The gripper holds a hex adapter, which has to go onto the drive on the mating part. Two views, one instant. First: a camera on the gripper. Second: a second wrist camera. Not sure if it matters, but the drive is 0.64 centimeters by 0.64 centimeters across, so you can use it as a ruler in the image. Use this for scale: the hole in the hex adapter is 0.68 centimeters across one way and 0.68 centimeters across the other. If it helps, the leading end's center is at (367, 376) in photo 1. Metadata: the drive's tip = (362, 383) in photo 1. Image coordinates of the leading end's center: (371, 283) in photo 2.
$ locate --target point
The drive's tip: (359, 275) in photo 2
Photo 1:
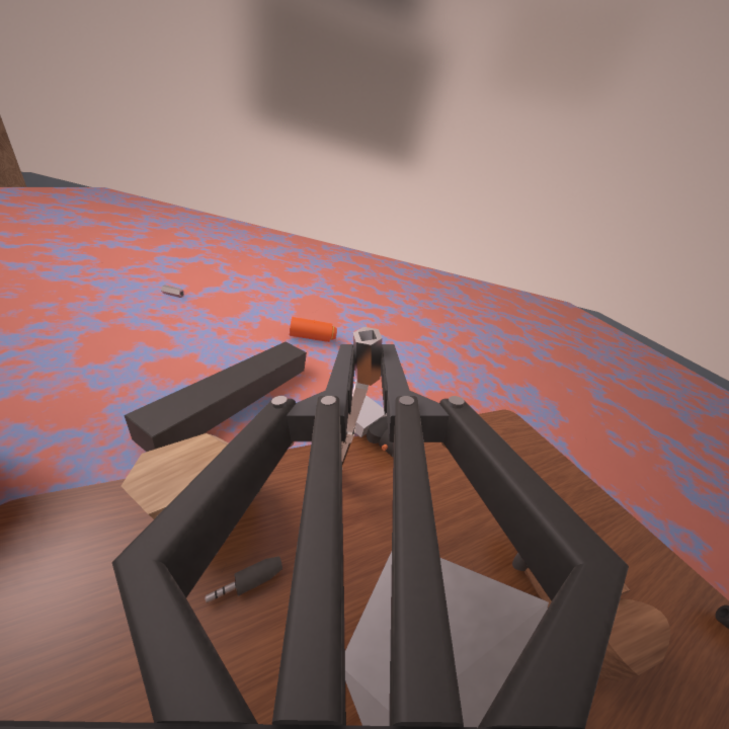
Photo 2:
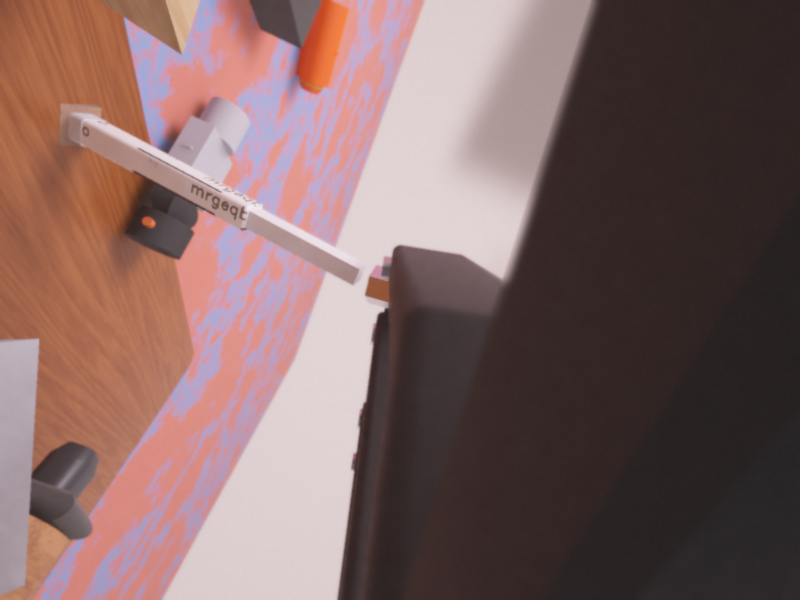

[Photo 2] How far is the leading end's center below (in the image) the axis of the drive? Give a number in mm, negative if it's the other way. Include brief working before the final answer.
Leading end at (371, 283), drive at (359, 275)
Gap along the axis ≈ 4.3 mm
Pushed straight on, it lands at (360, 277)
Its miss has a component of 2.3 px down in the image
Scale that way ≈ 3.09 px/mm
Offset = 2.3 / 3.09 = 0.7 mm
=> 0.7
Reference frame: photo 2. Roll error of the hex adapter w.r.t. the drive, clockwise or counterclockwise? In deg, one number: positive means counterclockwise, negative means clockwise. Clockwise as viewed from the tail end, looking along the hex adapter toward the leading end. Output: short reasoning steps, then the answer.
Across its leading end, its midline runs from (370, 296) to (372, 270)
Matched to the drive, that would run from (368, 299) to (374, 267)
So it's rolled about 18° counterclockwise
=> 18
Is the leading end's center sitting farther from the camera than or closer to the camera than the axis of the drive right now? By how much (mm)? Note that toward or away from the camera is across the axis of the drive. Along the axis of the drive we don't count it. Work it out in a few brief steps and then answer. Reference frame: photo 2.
Photo 2: leading end at (371, 283), drive at (359, 275)
Photo 1: leading end at (367, 376), drive at (362, 383)
Let g be the gap along the axis, d the offset away from photo 2's camera, and s the offset downward in photo 2
s ≈ 0.7 mm
In photo 2 it looks 4.6 mm out along the axis: 0.98 g + 0.21 d = 4.6
In photo 1 it looks 4.2 mm out along the axis: 0.66 g + 0.72 d - 0.22 s = 4.2
Solving: g = 4.2 mm, d = 2.2 mm
=> farther, 2.2 mm
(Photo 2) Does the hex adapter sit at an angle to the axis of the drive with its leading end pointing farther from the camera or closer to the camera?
farther
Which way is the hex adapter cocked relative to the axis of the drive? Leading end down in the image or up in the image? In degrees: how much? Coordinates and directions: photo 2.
down, 12 deg
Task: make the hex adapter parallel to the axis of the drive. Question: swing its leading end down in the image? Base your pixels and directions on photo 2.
no
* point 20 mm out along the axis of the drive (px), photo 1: (371, 355)
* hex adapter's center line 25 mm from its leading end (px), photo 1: (367, 336)
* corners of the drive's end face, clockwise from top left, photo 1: (356, 377), (369, 380), (367, 390), (355, 387)
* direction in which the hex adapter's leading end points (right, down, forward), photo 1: [0.01, 0.72, 0.69]
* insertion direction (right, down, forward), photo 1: [-0.21, 0.68, 0.70]
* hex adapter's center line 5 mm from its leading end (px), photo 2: (385, 287)
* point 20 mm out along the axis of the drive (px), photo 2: (414, 304)
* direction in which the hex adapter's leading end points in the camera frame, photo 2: [-0.95, -0.27, 0.17]
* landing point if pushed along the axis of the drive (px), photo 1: (365, 382)
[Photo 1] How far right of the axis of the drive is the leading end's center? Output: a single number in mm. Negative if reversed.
1.3
